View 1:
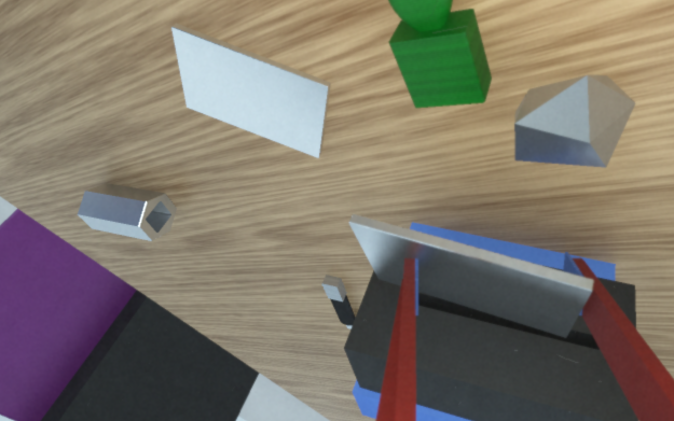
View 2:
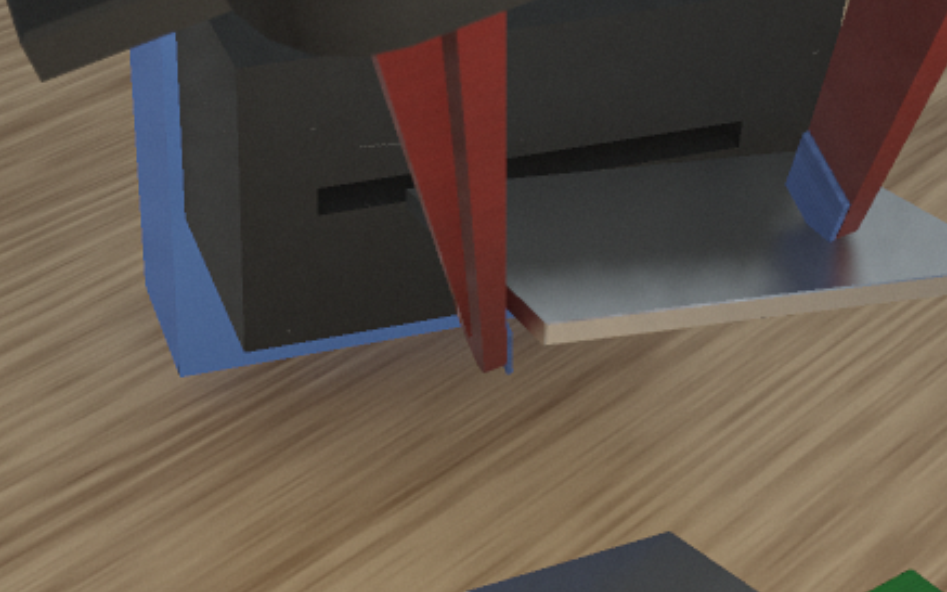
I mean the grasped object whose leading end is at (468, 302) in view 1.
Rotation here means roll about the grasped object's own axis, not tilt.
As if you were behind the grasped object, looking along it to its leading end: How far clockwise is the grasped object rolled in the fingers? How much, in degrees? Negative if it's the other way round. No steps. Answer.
+20

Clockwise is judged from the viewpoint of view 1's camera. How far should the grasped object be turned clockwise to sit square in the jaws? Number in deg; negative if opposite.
-20

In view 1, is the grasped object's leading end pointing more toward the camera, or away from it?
Away
